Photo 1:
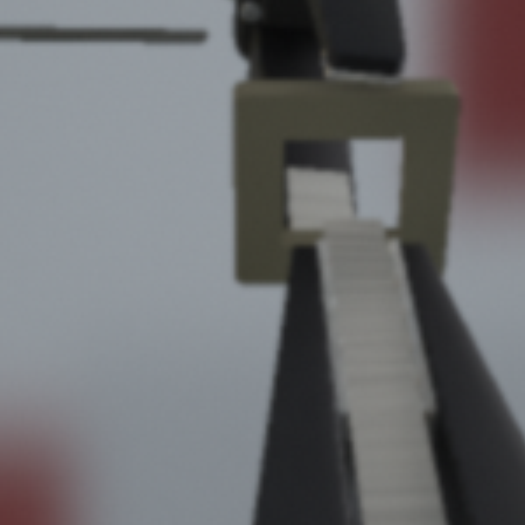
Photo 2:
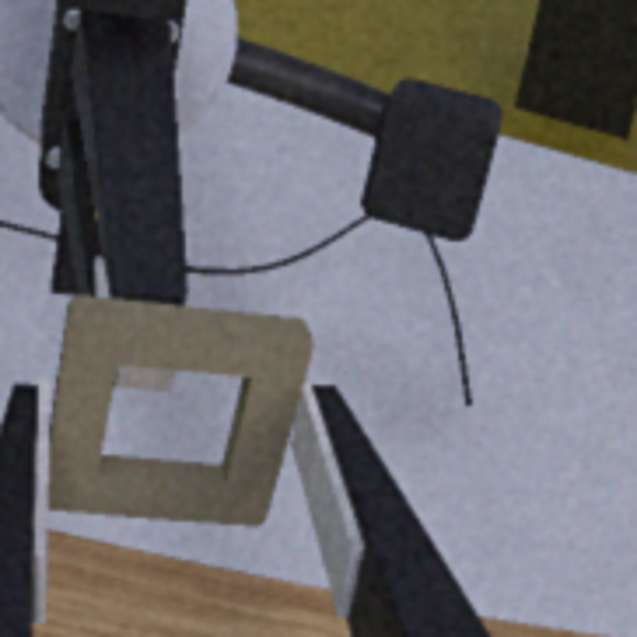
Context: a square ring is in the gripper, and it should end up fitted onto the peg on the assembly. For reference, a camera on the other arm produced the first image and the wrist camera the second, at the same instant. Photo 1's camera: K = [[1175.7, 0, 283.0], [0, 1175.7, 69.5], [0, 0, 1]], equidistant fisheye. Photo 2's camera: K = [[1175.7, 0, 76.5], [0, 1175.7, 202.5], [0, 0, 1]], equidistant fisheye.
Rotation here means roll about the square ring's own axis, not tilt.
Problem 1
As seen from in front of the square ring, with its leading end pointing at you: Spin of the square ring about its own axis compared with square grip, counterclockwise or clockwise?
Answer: Counterclockwise
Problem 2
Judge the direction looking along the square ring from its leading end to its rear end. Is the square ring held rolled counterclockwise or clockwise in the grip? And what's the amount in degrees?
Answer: 6° counterclockwise
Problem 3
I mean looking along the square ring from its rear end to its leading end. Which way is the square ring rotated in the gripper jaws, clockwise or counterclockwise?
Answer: Clockwise
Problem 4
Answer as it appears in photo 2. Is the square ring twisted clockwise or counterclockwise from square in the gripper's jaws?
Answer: Clockwise
